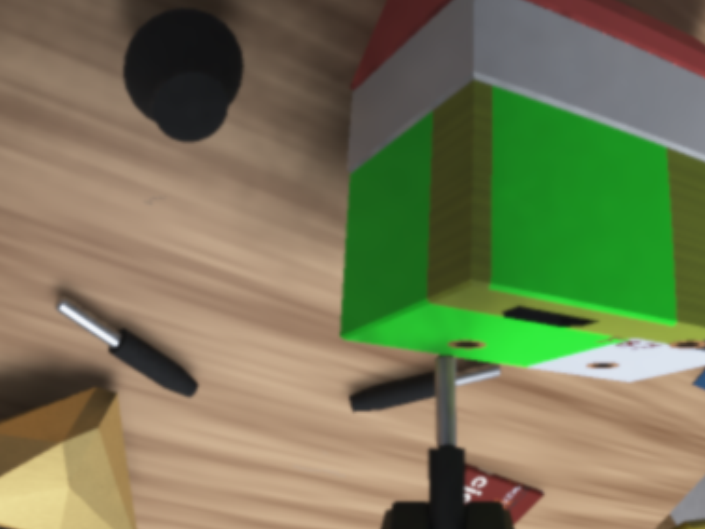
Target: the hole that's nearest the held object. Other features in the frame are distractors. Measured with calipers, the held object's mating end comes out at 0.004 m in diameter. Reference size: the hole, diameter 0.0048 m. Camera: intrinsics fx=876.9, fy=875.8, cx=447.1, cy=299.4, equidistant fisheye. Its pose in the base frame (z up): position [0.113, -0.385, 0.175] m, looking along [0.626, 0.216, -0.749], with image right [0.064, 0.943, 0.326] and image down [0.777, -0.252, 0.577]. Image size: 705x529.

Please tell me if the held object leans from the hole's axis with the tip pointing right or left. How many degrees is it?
Left, 2°
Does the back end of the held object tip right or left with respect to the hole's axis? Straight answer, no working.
Right
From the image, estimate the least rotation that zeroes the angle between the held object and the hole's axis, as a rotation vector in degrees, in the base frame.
[2, -2, -2]
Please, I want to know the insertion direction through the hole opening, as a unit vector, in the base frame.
[-0.58, 0.32, -0.75]
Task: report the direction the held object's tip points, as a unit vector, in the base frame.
[-0.61, 0.28, -0.74]
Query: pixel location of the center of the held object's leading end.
x=445, y=355
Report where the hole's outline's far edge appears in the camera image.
x=466, y=347
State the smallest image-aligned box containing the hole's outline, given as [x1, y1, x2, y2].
[454, 341, 479, 347]
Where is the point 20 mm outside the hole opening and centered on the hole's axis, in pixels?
x=464, y=448
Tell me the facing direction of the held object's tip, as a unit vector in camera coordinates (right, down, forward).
[-0.01, -0.97, 0.23]
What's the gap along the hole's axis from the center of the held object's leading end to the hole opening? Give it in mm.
2 mm
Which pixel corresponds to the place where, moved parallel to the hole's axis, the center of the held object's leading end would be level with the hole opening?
x=445, y=346
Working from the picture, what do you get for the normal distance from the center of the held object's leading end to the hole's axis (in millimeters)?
5 mm
